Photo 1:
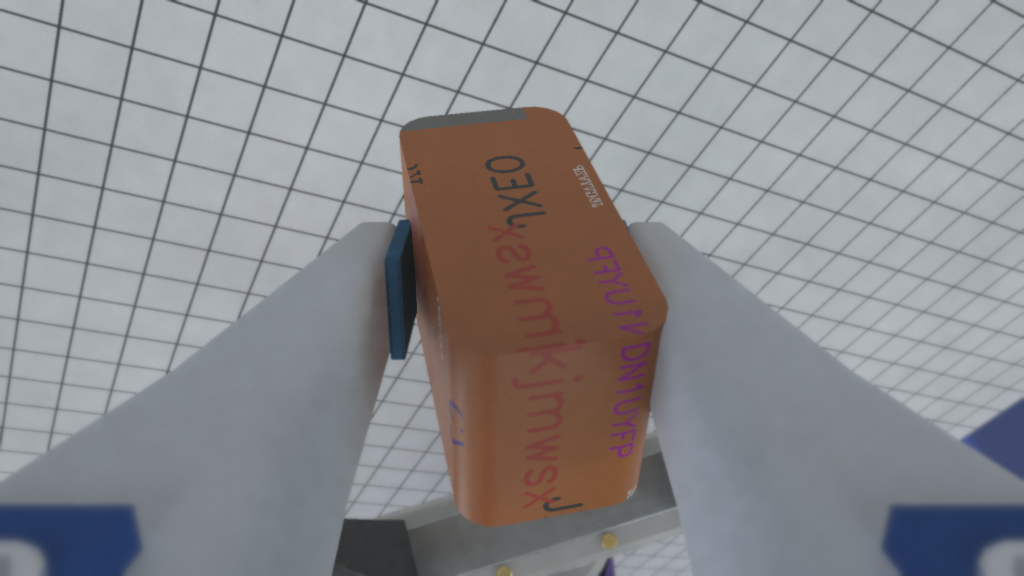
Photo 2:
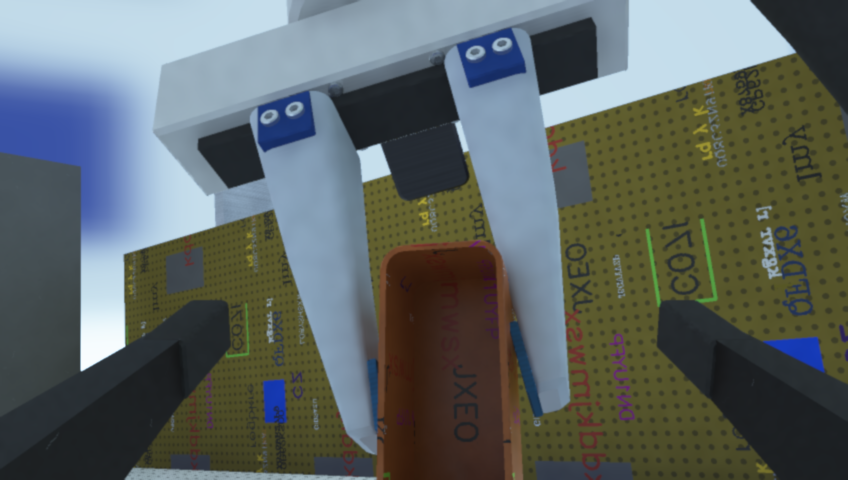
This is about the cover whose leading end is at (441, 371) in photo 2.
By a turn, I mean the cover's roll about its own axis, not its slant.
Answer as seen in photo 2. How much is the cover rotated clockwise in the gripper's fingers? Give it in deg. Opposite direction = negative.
+12.7
